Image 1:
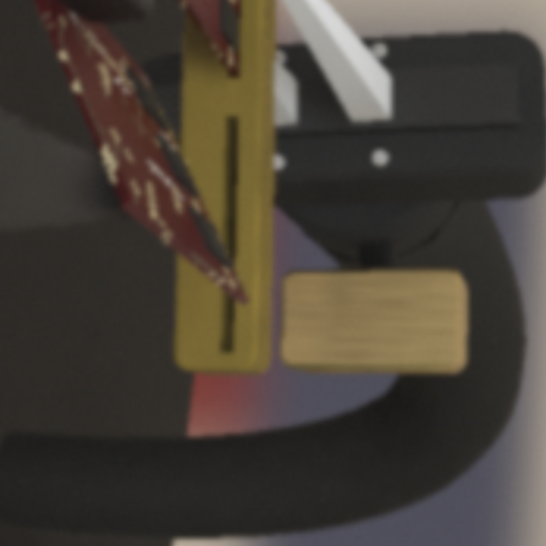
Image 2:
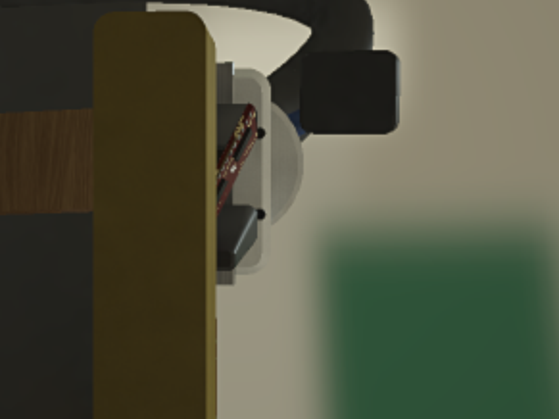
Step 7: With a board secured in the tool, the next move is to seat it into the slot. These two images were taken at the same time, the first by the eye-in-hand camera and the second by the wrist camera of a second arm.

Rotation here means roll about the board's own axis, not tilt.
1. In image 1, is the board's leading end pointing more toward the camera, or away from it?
away
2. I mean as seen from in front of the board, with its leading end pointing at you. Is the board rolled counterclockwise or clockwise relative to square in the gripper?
clockwise
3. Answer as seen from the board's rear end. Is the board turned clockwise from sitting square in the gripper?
no
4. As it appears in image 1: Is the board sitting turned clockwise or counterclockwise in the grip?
counterclockwise
